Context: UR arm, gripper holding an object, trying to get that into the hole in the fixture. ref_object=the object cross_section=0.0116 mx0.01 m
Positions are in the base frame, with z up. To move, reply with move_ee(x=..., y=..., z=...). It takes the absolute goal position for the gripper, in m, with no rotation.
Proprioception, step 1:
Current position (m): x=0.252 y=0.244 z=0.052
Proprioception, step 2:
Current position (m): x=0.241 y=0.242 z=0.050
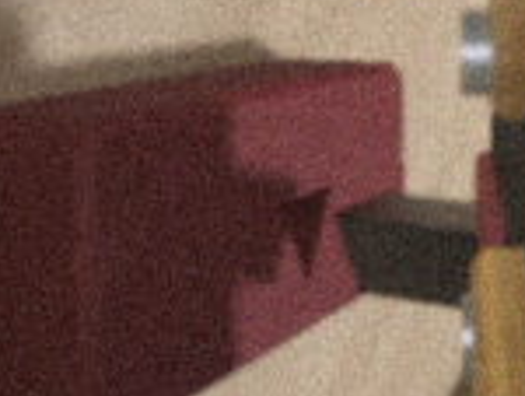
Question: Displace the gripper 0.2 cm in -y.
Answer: move_ee(x=0.241, y=0.240, z=0.050)
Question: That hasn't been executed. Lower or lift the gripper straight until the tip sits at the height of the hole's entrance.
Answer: move_ee(x=0.241, y=0.242, z=0.042)
